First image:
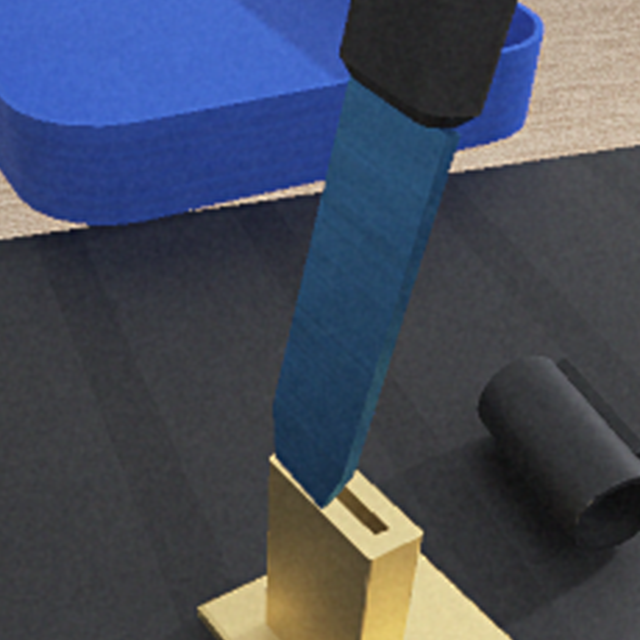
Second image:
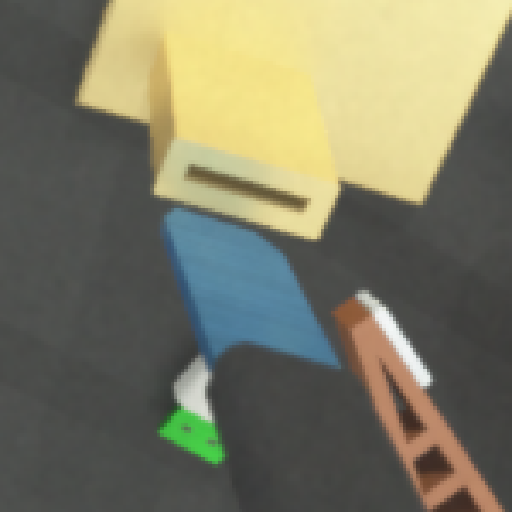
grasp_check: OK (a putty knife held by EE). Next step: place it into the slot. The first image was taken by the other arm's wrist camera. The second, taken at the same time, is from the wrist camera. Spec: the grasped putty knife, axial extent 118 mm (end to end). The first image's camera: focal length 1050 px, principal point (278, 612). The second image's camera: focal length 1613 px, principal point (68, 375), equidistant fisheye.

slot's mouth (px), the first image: (343, 494)
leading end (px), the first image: (300, 482)
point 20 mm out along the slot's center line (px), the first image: (354, 387)
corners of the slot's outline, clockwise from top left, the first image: (299, 462), (314, 456), (390, 528), (374, 536)
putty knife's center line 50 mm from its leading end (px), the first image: (390, 152)
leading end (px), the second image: (213, 222)
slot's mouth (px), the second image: (247, 189)
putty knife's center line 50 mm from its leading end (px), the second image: (273, 364)
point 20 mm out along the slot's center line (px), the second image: (257, 257)
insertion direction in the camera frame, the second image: [0.02, -0.58, 0.81]
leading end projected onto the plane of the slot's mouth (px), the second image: (212, 214)
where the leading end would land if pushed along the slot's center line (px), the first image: (299, 495)
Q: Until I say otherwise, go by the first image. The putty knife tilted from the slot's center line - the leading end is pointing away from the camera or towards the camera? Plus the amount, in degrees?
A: towards, 5 degrees
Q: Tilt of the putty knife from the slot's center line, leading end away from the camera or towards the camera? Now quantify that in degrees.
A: towards, 5 degrees
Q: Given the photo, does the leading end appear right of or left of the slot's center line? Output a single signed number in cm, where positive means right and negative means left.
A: -0.67
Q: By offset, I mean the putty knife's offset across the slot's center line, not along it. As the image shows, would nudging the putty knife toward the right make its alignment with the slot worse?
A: No
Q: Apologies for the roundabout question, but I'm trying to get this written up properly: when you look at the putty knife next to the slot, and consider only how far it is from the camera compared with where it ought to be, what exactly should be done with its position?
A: Move it farther from the camera
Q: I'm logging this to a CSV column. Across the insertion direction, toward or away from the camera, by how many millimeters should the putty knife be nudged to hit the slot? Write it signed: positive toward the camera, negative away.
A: -0.9
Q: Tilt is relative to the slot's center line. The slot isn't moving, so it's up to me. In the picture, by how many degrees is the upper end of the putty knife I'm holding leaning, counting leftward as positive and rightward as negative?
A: -10°
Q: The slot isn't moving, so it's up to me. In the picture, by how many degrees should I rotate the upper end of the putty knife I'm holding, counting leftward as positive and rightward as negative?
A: 10°
